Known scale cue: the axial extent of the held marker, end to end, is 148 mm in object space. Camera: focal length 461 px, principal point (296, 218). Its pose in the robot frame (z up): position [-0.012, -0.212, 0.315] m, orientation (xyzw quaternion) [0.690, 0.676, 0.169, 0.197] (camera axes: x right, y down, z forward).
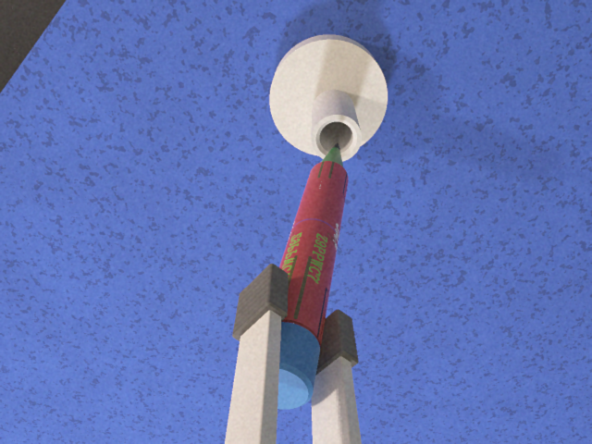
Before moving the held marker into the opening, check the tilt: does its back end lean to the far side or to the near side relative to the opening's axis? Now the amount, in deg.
Far side, 1°

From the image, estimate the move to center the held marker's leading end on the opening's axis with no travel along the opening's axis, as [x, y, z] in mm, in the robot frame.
[-0.2, -0.1, 0.0]

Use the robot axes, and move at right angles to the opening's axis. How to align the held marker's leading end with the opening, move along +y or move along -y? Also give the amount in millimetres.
-y, 0.1 mm

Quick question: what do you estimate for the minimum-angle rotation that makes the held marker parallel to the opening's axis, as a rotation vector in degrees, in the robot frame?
[-8, -2, 0]

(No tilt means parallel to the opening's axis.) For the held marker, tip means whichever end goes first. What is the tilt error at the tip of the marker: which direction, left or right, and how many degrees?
Right, 8°

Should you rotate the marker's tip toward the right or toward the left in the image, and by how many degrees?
Toward the left, 8°

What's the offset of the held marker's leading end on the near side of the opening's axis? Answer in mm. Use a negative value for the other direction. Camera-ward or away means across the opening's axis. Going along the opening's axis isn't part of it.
-0.2

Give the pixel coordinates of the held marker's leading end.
(337, 144)

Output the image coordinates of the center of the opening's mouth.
(336, 139)

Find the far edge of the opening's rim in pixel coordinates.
(338, 154)

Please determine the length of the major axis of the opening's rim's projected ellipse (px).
34 px

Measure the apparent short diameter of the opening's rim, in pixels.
32 px

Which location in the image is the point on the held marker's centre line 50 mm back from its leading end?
(325, 192)

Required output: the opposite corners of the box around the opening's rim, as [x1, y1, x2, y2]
[319, 122, 353, 154]

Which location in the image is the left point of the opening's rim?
(319, 141)

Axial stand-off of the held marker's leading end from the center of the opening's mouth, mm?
7.4 mm

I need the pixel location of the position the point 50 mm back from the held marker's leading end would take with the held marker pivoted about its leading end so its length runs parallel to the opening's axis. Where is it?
(342, 188)

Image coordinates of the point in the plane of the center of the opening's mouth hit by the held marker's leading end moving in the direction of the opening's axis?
(336, 139)

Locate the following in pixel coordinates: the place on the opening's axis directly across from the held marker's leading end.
(337, 144)
